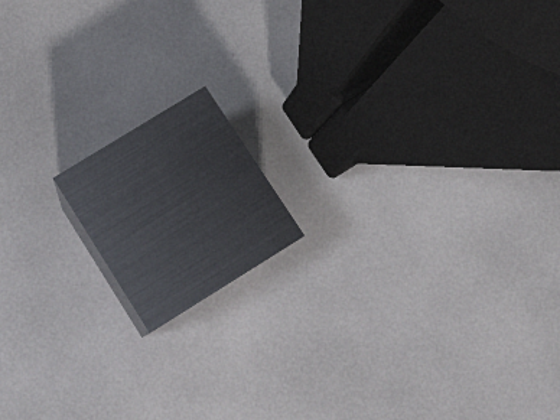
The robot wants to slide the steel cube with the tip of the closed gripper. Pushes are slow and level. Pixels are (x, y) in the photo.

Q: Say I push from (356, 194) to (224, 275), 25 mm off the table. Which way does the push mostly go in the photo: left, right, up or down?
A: left

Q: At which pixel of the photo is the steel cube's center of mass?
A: (171, 221)

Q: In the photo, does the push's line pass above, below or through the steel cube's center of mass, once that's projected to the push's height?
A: Below it

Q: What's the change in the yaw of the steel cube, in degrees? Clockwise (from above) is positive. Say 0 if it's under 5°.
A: 26
